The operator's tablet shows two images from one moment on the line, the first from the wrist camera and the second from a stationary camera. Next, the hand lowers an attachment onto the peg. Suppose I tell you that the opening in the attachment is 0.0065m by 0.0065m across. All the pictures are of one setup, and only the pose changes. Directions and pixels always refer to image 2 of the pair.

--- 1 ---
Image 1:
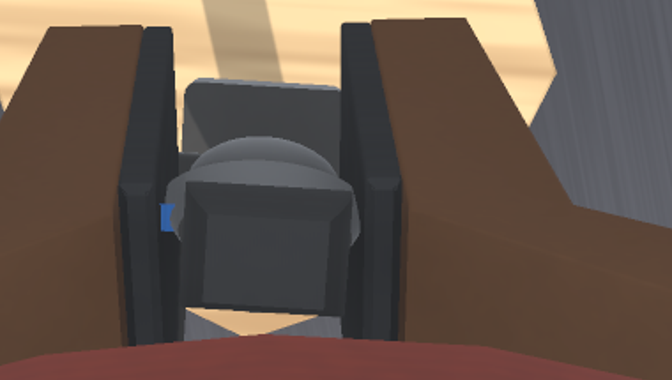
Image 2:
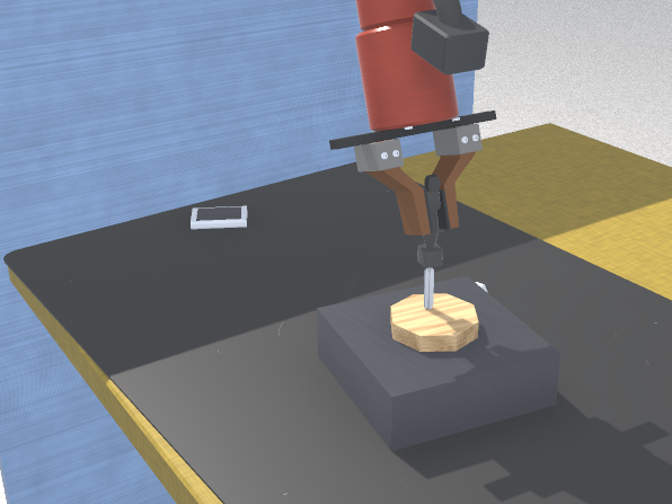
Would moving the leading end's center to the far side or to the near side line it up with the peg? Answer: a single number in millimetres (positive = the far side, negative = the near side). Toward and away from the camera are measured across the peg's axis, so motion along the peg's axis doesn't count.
-0.2
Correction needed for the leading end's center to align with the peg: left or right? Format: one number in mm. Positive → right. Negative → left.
-0.1
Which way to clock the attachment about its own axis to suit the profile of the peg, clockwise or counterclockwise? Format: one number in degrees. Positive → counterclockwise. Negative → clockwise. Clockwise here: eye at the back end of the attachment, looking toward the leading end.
0.0
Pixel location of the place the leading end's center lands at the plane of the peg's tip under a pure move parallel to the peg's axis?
(429, 268)
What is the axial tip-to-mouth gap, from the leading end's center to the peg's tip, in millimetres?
3.6 mm

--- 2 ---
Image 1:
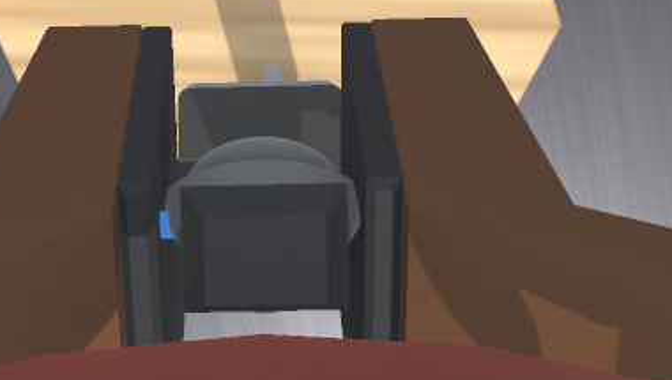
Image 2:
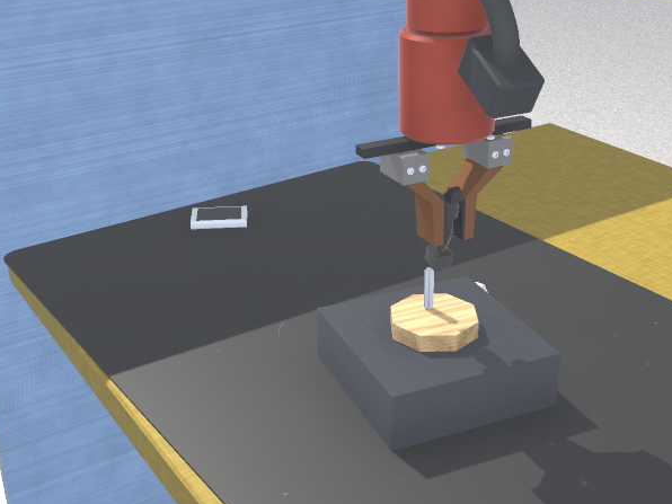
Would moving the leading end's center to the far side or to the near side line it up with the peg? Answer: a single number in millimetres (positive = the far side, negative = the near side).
+5.7
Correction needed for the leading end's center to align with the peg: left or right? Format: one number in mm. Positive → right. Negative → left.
-4.8
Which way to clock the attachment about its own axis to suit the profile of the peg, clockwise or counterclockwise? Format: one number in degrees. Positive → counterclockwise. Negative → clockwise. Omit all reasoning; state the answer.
-2.9
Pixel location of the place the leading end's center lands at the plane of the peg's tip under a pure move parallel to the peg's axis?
(436, 272)
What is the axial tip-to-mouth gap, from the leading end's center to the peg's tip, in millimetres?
7.0 mm

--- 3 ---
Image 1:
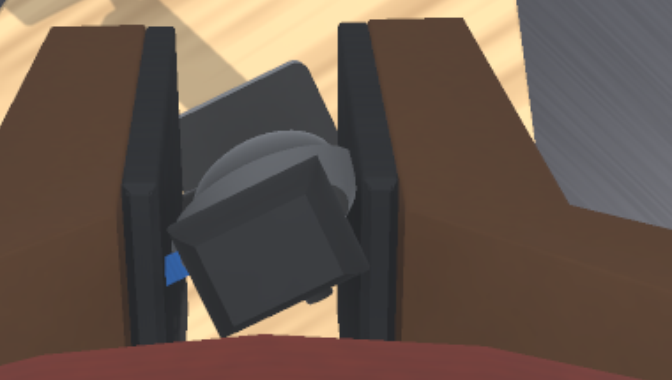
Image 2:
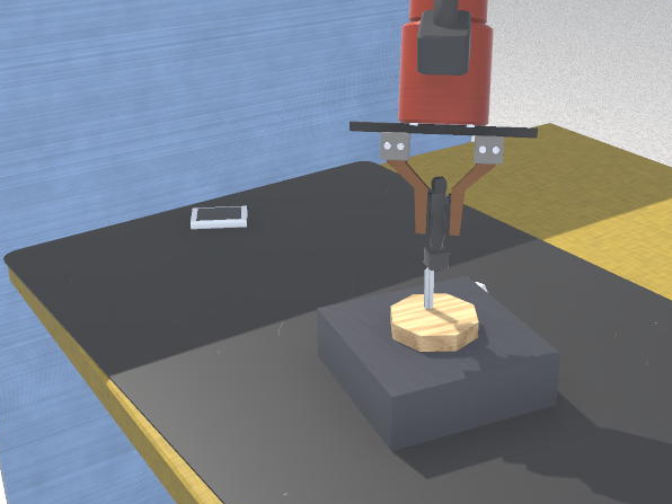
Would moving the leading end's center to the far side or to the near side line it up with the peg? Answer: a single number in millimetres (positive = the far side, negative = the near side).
+4.1
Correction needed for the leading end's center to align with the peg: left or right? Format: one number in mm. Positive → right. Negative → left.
-4.0
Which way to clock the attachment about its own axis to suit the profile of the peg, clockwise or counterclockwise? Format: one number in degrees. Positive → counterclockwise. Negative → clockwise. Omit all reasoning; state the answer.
+5.8
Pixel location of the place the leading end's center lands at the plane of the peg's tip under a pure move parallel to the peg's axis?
(435, 271)
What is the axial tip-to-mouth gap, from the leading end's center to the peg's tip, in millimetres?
4.2 mm

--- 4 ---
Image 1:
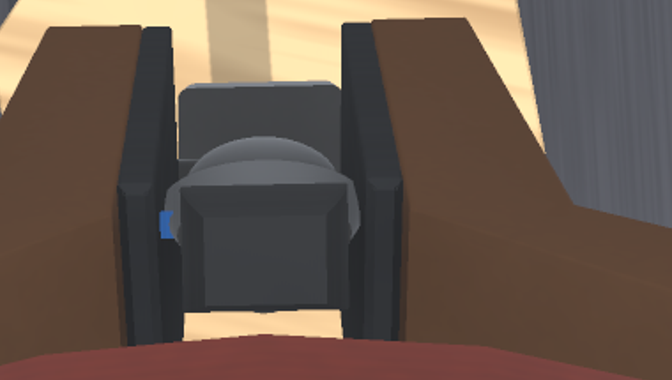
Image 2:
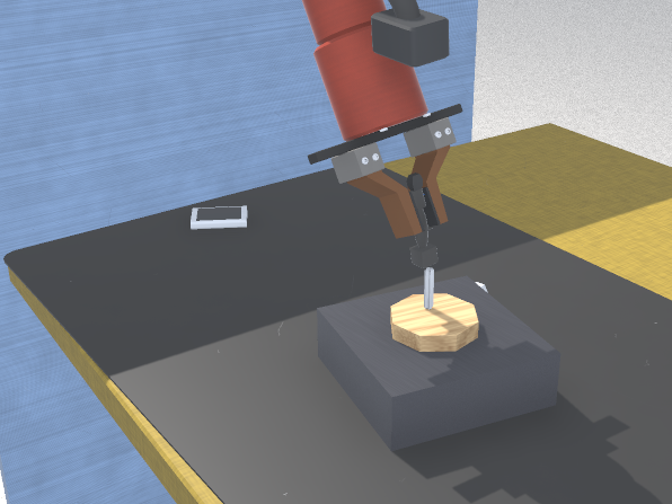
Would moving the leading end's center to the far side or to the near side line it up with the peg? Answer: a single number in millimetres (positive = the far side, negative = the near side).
+2.5
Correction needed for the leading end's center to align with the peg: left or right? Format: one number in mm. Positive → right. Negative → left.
+3.0
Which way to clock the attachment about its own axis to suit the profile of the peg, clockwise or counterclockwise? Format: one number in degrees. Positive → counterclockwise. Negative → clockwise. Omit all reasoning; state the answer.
-12.7
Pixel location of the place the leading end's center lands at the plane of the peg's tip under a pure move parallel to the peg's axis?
(424, 269)
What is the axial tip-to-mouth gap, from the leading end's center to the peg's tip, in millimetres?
4.8 mm

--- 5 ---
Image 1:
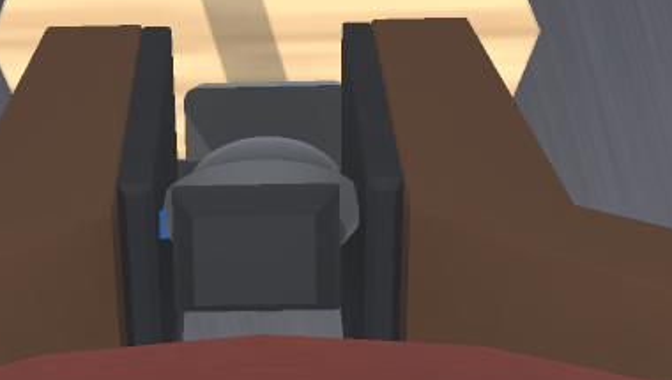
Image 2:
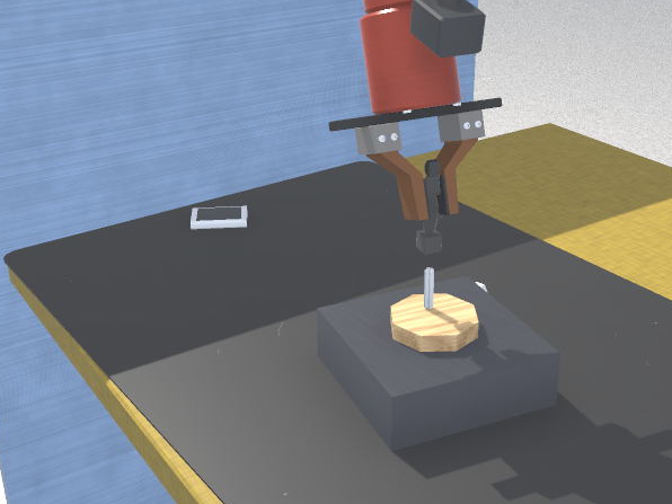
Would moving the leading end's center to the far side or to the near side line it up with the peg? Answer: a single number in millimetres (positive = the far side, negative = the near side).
-1.7
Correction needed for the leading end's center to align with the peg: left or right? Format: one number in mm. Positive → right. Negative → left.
+1.0
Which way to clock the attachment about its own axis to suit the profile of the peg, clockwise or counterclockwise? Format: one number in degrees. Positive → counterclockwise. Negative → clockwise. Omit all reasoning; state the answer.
0.0
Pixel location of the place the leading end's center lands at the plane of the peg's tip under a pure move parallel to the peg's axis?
(428, 267)
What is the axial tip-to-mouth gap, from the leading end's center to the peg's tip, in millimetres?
12.8 mm

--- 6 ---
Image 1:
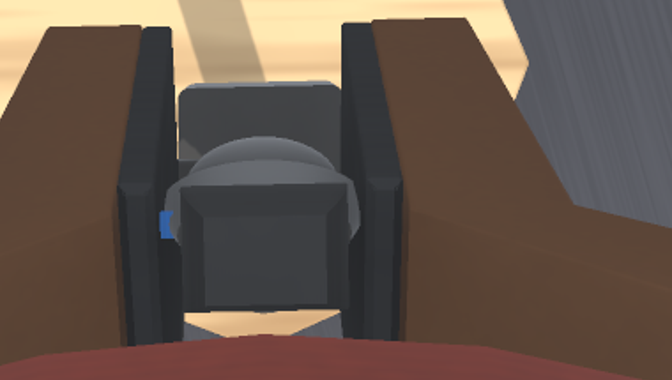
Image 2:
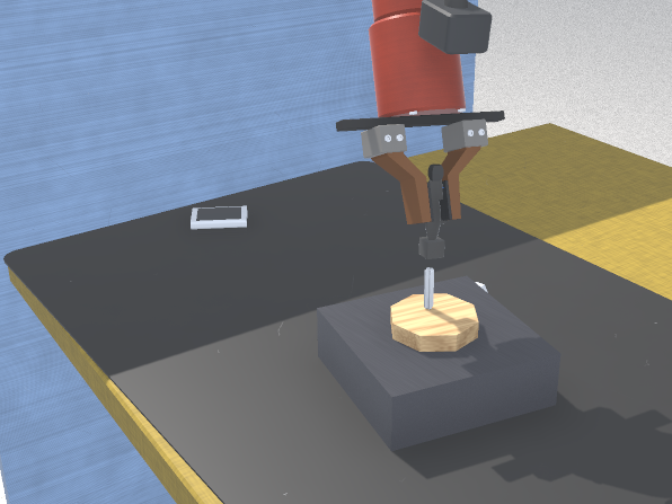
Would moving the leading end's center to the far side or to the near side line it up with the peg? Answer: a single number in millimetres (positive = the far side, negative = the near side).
-3.3
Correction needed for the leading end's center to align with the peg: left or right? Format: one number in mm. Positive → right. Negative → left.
-0.8
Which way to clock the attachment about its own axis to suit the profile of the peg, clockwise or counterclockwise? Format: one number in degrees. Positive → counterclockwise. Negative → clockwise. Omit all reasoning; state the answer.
0.0
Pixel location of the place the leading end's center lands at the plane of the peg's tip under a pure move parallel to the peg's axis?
(430, 266)
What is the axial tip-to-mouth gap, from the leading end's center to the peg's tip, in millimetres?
7.4 mm
